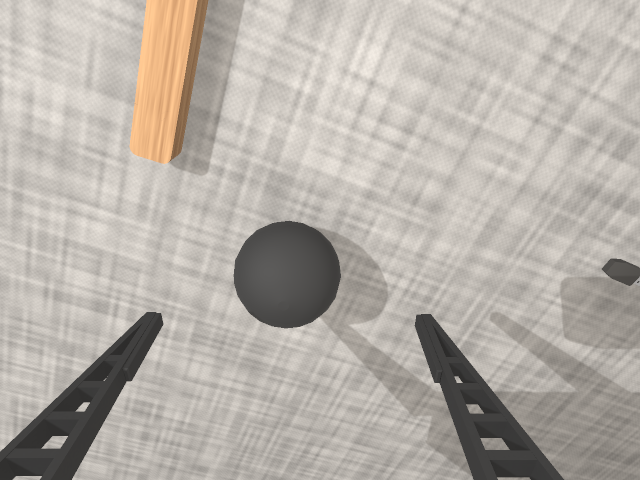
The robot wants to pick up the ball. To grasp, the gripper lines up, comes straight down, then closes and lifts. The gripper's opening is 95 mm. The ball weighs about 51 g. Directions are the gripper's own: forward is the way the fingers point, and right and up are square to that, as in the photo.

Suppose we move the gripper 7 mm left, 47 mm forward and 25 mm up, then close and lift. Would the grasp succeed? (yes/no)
no
